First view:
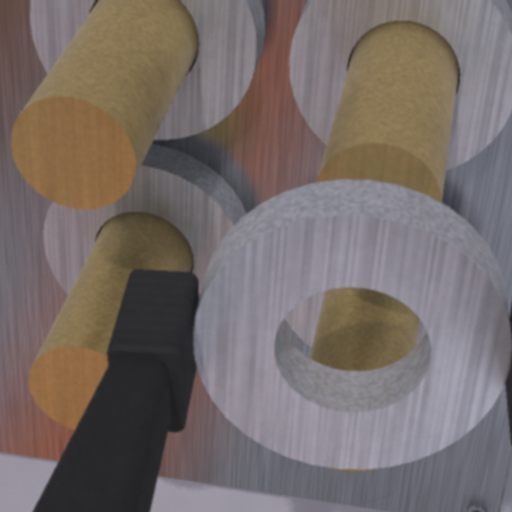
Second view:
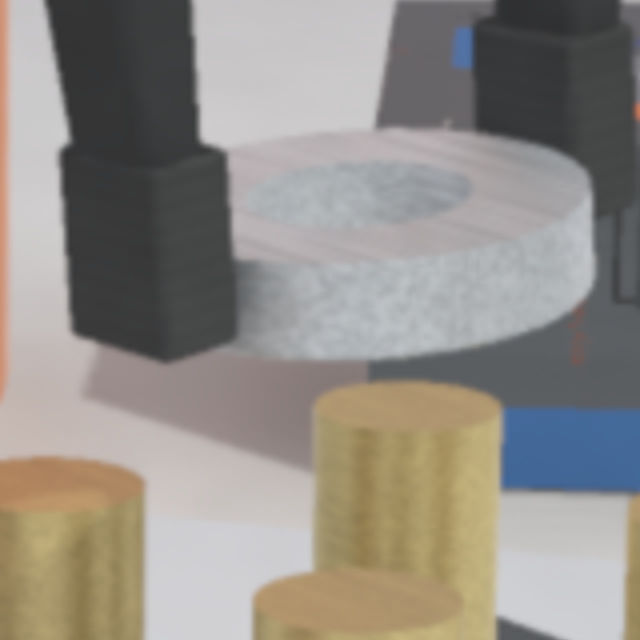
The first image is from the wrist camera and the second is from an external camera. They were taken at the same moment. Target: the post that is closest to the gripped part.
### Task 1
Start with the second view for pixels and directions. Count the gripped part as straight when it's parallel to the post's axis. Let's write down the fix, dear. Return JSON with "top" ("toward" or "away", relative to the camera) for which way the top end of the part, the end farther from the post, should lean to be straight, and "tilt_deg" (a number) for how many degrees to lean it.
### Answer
{"top": "away", "tilt_deg": 3.5}
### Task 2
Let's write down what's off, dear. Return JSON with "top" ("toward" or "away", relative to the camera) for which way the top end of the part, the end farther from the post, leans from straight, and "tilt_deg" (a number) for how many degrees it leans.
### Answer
{"top": "toward", "tilt_deg": 3.5}
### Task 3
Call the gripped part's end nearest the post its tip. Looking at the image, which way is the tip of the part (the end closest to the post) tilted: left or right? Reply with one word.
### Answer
right
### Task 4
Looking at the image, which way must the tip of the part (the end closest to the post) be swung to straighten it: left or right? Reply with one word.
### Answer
left
